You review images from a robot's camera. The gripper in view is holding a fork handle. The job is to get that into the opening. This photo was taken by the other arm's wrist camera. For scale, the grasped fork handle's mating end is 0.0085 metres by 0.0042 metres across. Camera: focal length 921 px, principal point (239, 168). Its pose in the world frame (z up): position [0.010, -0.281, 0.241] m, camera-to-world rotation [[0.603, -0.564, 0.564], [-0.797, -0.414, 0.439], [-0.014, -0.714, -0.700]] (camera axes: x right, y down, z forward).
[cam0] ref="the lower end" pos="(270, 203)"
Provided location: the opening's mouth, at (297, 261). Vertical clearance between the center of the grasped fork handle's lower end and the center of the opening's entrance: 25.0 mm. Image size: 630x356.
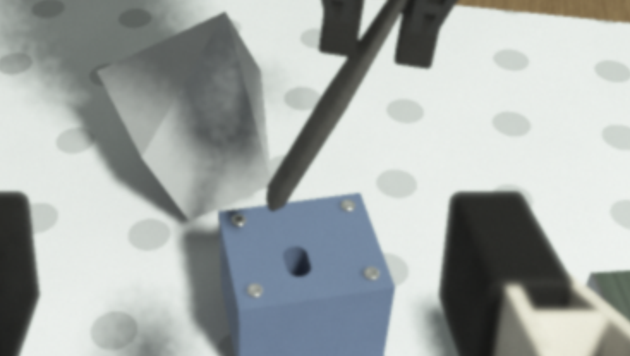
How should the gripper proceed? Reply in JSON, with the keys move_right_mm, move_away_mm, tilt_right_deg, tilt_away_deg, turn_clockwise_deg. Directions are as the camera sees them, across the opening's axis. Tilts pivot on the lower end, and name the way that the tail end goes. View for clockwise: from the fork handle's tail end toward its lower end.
{"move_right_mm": 7.8, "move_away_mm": 1.2, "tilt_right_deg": -21, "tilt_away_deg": 5, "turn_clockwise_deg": 3}
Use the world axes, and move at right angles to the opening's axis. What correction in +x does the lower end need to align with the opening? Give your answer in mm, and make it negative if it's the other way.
5.3
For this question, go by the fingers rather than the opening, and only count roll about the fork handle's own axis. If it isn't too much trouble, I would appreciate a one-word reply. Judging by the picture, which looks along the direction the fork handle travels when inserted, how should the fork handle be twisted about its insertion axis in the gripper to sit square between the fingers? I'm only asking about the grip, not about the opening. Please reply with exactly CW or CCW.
CW
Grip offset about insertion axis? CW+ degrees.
-23.7°
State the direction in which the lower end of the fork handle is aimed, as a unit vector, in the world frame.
[-0.13, 0.33, -0.93]
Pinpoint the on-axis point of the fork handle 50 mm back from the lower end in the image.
(349, 78)
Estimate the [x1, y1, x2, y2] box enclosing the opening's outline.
[283, 246, 311, 276]
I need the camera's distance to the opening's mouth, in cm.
26.7 cm
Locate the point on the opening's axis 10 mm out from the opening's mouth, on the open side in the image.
(298, 238)
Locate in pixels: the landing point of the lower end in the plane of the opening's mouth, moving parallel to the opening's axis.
(270, 263)
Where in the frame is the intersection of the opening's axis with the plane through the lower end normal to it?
(299, 201)
